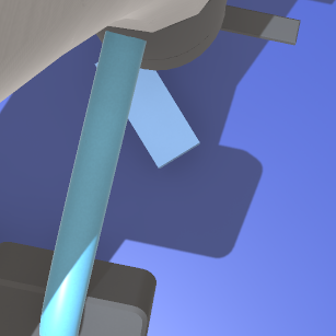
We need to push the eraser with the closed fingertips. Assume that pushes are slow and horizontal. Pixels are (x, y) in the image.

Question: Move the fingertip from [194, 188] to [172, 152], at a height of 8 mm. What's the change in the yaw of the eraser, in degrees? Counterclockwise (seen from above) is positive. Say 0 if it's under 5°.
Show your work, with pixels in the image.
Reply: In the image, it goes mostly up.
The center of mass is at [148, 104].
The push's line passes through the center of mass.
Pushing up, through the center of mass, slides it with almost no turn.
Answer: 0
